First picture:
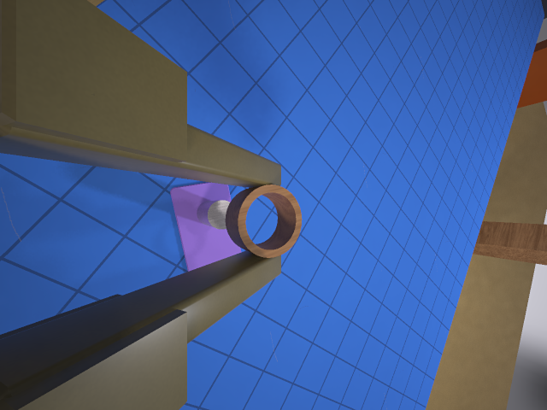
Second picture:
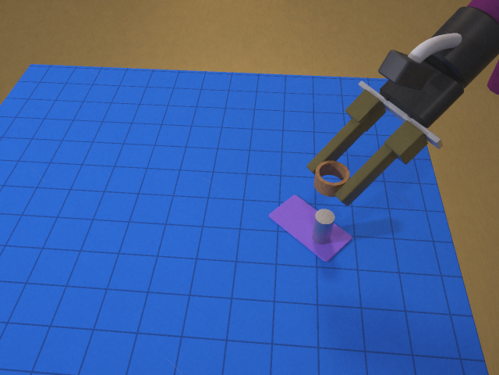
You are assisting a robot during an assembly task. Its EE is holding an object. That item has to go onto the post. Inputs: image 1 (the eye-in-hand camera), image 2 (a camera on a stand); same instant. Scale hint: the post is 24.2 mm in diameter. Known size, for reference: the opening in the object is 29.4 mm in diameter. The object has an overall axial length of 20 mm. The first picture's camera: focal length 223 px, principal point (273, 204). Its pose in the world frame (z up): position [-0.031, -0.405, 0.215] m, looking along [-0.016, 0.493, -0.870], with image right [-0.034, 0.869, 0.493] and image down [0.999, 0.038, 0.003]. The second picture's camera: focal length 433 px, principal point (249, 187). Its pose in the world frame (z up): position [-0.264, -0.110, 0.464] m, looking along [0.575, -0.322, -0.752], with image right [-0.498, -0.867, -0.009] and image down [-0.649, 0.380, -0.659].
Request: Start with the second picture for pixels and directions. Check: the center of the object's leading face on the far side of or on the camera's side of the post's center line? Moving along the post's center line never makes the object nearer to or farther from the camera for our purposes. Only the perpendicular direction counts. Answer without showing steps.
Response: camera's side
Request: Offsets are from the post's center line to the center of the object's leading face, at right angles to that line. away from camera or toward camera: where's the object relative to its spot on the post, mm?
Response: toward camera, 1.3 mm
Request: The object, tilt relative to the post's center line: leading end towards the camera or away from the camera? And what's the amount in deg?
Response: 0°
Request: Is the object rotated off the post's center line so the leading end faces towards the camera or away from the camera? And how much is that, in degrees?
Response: 0°
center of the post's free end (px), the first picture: (222, 214)
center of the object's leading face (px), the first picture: (256, 219)
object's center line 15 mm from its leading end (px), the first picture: (268, 220)
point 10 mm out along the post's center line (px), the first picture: (226, 215)
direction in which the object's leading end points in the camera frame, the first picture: [-0.50, 0.00, 0.87]
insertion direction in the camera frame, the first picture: [-0.49, 0.00, 0.87]
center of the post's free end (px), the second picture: (325, 216)
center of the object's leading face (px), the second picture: (330, 184)
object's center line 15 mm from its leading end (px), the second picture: (332, 175)
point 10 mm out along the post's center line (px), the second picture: (326, 211)
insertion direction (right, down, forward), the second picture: [0.01, 0.66, 0.75]
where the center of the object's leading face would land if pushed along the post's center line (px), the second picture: (323, 217)
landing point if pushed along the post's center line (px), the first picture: (224, 214)
